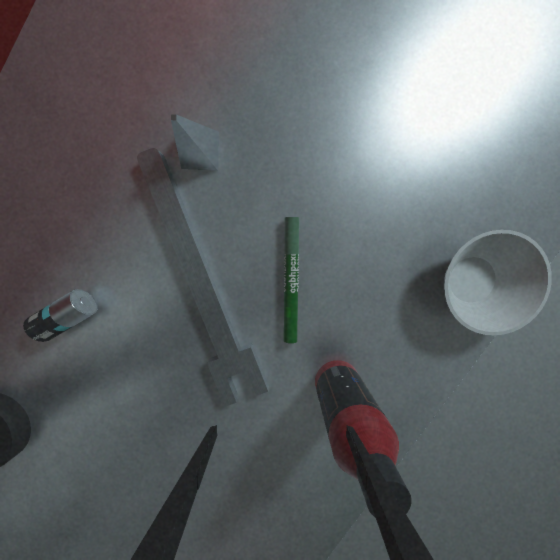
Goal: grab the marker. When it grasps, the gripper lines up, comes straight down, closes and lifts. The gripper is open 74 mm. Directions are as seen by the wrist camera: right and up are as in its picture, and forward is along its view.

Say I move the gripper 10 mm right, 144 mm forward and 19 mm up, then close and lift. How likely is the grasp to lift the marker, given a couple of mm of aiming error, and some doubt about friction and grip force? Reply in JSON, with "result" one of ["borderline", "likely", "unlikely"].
{"result": "unlikely"}
